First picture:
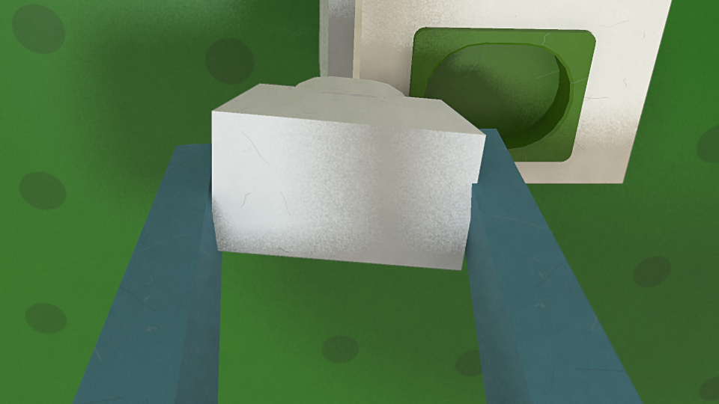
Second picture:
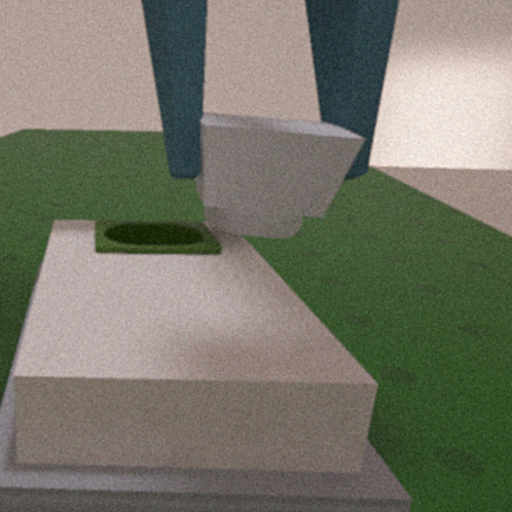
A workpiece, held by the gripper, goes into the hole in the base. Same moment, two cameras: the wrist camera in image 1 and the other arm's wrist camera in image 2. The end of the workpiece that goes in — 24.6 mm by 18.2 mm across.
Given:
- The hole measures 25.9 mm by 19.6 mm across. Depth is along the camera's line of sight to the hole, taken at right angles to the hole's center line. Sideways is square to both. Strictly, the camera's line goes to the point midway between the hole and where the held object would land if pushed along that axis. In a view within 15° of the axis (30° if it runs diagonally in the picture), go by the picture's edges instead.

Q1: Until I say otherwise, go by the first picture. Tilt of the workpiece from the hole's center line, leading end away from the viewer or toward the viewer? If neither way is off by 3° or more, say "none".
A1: Away
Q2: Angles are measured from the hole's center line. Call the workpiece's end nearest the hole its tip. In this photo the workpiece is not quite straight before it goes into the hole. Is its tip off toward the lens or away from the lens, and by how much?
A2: Away from the lens, 6.0°
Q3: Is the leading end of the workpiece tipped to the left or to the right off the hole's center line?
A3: Right
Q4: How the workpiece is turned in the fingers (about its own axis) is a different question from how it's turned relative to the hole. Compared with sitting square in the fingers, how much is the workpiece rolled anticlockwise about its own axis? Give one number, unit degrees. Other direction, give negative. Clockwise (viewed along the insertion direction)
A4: -7.4
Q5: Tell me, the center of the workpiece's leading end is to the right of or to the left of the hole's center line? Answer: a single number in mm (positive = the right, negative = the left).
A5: -25.9
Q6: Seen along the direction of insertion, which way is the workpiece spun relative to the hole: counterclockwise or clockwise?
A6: It's spun clockwise.
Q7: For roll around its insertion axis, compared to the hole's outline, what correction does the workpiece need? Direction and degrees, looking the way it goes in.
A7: Counterclockwise 3.1°
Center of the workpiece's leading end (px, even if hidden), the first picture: (347, 127)
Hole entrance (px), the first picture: (497, 100)
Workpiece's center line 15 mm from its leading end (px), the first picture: (345, 161)
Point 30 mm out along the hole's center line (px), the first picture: (549, 186)
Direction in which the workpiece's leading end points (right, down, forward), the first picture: [0.00, -0.45, 0.89]
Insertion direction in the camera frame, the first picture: [-0.07, -0.52, 0.85]
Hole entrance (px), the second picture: (153, 233)
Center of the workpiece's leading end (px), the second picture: (249, 224)
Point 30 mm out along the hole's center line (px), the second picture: (159, 116)
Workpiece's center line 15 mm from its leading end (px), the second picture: (261, 170)
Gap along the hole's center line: 1.3 mm
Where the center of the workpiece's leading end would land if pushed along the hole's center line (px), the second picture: (249, 229)
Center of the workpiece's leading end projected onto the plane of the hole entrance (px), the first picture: (346, 123)
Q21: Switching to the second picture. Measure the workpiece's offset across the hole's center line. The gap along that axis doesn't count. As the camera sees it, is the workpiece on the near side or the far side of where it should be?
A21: the far side
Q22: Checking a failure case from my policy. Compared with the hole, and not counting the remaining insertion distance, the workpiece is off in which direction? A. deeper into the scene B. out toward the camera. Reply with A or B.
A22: A
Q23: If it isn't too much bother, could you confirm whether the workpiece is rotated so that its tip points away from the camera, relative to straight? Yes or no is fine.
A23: Yes
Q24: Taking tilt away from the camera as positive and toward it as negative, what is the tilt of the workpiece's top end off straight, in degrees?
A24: -3.5°
